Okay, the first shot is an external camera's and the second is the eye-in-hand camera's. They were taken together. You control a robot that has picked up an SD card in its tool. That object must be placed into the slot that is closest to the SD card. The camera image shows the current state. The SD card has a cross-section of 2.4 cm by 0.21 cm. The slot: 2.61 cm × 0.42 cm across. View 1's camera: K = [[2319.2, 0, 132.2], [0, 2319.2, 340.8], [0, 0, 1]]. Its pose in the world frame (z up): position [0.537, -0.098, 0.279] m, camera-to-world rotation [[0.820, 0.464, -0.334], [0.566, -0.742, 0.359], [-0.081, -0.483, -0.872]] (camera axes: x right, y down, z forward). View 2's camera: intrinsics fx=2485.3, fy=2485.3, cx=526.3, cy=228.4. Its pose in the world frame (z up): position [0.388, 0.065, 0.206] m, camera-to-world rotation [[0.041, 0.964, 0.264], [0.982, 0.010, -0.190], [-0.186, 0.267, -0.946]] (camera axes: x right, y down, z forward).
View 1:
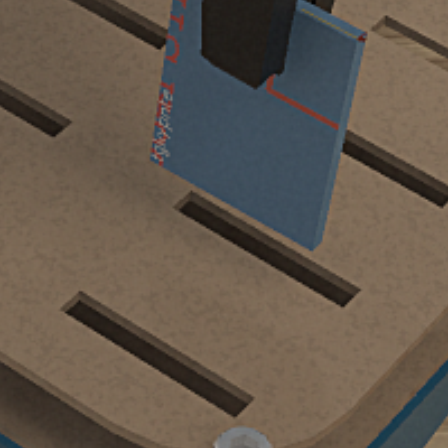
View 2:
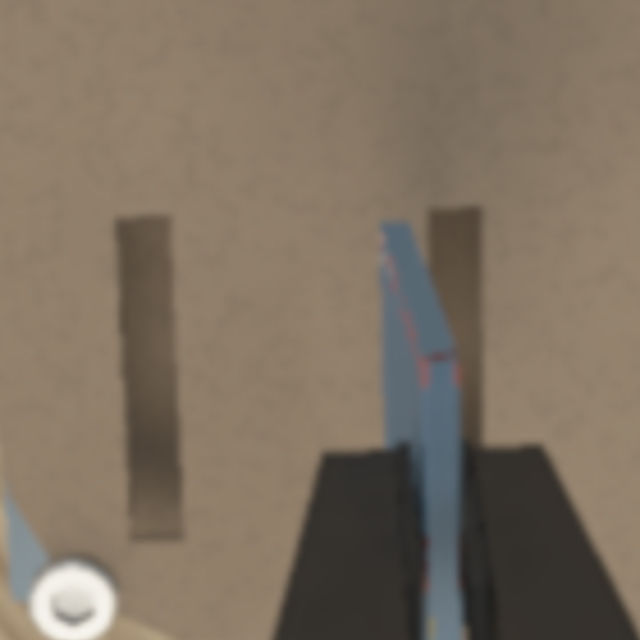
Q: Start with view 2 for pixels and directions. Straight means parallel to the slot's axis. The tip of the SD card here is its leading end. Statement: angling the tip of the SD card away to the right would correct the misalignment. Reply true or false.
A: true
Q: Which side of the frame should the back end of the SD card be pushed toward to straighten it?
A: Left
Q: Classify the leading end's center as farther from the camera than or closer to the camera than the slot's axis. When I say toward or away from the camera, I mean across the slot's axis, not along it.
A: closer
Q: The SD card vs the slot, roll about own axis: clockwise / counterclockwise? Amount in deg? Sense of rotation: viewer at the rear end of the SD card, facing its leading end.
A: 0.0°
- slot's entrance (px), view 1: (265, 248)
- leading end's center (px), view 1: (234, 202)
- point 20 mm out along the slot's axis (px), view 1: (287, 130)
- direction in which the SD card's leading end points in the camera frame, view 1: [-0.10, 0.70, 0.71]
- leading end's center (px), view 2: (396, 381)
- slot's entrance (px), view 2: (456, 371)
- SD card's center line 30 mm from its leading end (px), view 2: (440, 535)
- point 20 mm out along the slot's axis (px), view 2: (476, 465)
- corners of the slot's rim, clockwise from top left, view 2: (427, 207), (482, 206), (485, 528), (431, 530)
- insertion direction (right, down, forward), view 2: [-0.09, -0.27, 0.96]
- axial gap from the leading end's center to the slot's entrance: 9.9 mm
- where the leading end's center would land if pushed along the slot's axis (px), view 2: (391, 338)
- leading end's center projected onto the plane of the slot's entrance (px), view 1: (224, 258)
